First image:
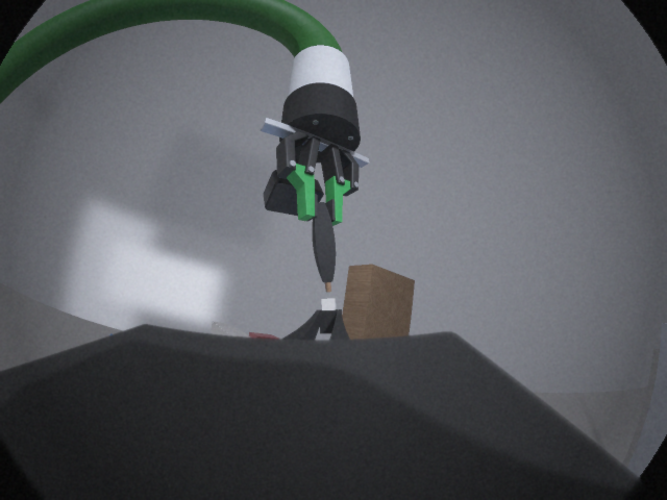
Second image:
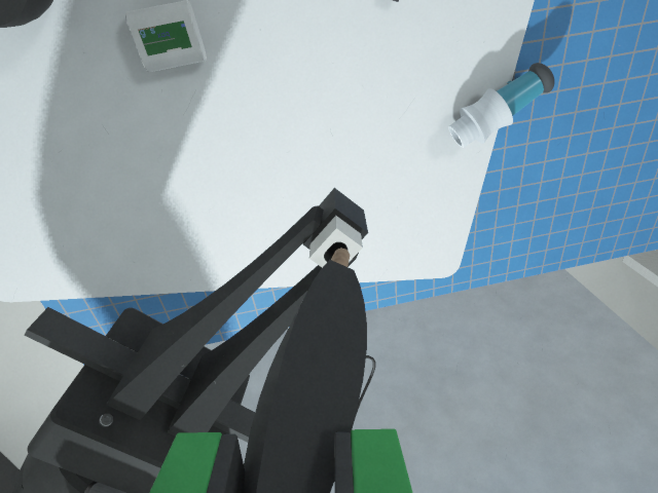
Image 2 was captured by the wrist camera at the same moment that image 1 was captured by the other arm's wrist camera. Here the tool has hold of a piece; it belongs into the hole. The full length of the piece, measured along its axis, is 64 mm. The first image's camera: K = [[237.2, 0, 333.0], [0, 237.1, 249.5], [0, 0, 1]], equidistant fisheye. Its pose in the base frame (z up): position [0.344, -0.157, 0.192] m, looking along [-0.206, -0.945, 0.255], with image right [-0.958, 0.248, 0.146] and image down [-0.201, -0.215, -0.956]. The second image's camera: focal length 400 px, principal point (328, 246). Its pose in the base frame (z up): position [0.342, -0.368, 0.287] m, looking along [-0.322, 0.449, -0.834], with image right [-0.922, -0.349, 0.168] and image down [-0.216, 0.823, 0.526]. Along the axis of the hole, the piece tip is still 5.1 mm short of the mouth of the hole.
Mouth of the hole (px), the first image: (328, 298)
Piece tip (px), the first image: (328, 291)
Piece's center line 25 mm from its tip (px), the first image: (324, 256)
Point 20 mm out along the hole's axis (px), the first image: (328, 270)
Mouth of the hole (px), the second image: (335, 253)
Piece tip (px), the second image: (340, 257)
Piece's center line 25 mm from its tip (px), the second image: (322, 331)
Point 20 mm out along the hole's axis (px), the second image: (337, 298)
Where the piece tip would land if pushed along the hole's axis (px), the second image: (339, 247)
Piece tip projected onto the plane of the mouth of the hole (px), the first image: (328, 298)

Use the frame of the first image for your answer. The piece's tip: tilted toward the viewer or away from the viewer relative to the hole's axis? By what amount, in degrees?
10° away

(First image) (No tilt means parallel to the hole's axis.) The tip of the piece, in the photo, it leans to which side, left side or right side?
right

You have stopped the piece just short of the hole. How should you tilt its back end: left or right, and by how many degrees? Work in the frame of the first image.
Right, 5°

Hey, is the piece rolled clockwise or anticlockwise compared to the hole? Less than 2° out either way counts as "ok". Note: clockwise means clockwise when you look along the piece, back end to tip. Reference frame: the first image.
Anticlockwise

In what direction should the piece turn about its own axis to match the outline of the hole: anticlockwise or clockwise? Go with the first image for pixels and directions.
Clockwise

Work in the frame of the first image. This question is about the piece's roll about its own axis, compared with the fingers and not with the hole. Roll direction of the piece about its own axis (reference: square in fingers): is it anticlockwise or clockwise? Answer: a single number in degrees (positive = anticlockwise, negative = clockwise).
-24

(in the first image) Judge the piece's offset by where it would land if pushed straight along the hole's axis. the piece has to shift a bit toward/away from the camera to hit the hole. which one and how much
toward, 2 mm
